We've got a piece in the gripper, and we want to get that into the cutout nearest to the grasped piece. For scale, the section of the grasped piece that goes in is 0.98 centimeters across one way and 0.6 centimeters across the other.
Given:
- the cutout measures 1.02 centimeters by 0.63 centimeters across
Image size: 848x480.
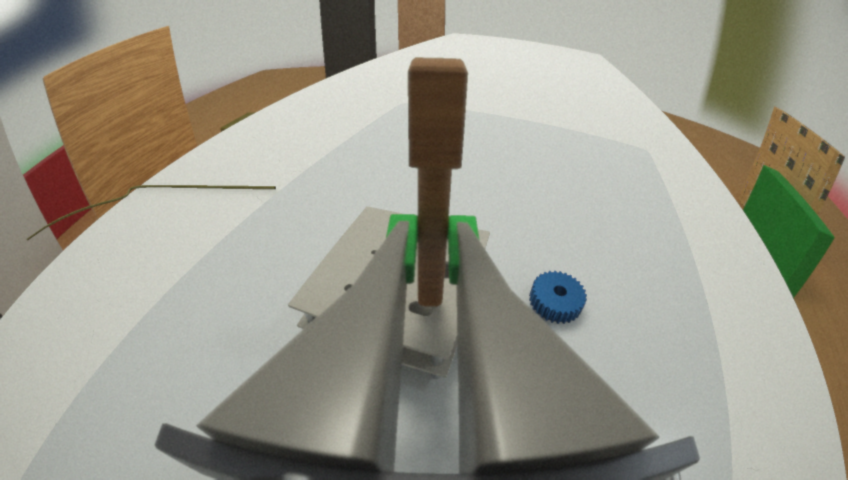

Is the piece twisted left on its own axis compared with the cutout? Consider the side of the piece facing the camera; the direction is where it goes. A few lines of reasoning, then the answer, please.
Across its bottom, its midline runs from (417, 300) to (442, 300)
Matched to the cutout, that would run from (418, 297) to (441, 303)
So it's rolled about 17° right
Final answer: no
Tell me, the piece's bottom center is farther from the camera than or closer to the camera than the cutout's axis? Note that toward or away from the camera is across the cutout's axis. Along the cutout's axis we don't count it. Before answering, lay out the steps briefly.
Bottom at (430, 300), cutout at (420, 308)
Gap along the axis ≈ 2.3 mm
Pushed straight in, it lands at (430, 304)
Its miss has a component of 4.3 px farther from the camera
Scale that way ≈ 1.94 px/mm
Offset = 4.3 / 1.94 = 2.2 mm
Final answer: farther
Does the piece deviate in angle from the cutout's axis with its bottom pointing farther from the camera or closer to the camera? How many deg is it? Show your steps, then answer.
If it were straight, the piece would be seen about 40° from end-on
It's seen about 39° from end-on
Its top leans 40 - 39 = 1° closer to the camera, so its bottom points farther from the camera
Final answer: farther, 1°
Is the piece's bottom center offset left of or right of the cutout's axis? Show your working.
Bottom at (430, 300), cutout at (420, 308)
Gap along the axis ≈ 2.3 mm
Pushed straight in, it lands at (430, 304)
Its miss has a component of 9.3 px right
Scale that way ≈ 2.52 px/mm
Offset = 9.3 / 2.52 = 3.7 mm
Final answer: right
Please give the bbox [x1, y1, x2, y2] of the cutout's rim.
[408, 301, 433, 316]
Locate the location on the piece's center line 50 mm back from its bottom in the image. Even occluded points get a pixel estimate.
(434, 192)
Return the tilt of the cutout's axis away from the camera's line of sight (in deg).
39°
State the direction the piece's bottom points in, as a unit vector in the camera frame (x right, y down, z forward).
[-0.01, 0.76, 0.65]
